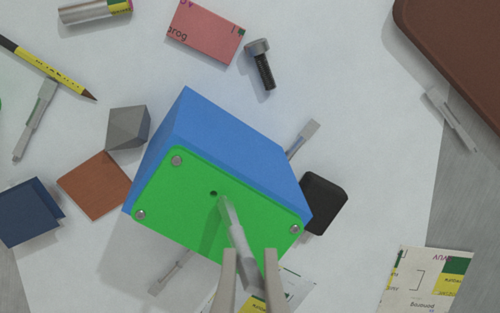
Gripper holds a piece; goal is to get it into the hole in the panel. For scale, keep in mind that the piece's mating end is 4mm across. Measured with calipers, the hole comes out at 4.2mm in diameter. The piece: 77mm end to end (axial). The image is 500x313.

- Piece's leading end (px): (222, 198)
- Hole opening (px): (213, 194)
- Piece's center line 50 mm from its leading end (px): (241, 250)
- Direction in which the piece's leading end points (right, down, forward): [-0.23, -0.37, 0.90]
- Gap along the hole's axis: 3.2 mm
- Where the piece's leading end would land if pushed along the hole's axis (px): (222, 195)
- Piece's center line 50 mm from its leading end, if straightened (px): (225, 251)
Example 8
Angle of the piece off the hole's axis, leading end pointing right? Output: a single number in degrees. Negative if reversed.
-8
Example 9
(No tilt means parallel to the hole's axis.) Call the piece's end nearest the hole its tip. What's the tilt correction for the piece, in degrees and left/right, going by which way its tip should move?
8° right
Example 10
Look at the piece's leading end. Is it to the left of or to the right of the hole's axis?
Right
